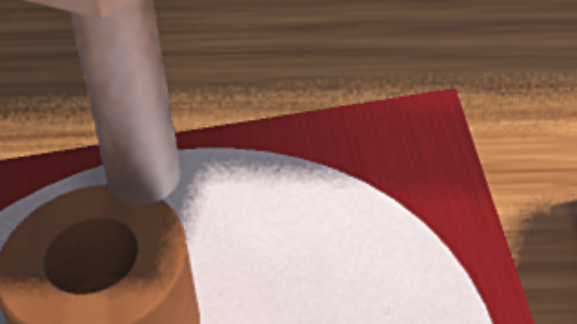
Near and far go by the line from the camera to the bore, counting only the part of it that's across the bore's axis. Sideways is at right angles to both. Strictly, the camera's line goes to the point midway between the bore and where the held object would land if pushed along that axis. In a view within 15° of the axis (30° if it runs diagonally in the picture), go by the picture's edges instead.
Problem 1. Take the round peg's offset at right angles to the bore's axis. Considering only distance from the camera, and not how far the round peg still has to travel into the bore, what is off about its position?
It is too far from the camera
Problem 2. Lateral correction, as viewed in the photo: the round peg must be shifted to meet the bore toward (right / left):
Left
